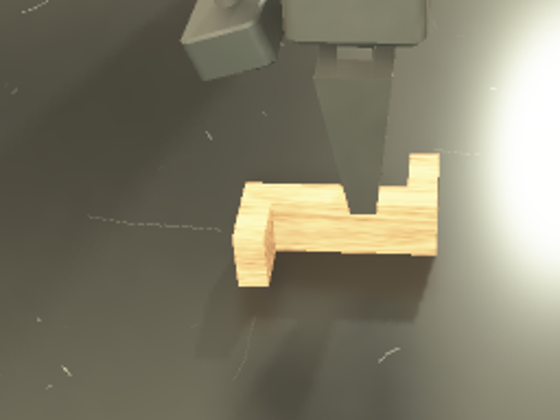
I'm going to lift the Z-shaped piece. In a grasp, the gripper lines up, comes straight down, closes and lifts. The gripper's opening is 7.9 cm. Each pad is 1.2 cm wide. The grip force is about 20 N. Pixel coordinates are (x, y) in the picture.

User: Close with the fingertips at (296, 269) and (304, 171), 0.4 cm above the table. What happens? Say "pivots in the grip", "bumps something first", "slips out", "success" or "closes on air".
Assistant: success
